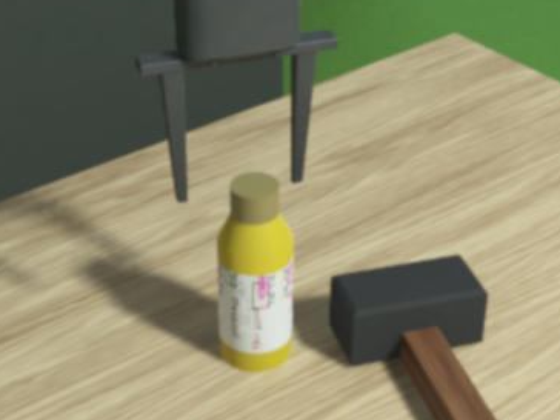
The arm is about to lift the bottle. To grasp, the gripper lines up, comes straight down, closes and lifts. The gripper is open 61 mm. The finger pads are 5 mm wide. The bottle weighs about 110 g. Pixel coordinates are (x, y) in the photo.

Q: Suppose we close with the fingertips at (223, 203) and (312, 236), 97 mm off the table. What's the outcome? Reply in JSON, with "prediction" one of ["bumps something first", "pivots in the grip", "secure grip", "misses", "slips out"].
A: {"prediction": "secure grip"}
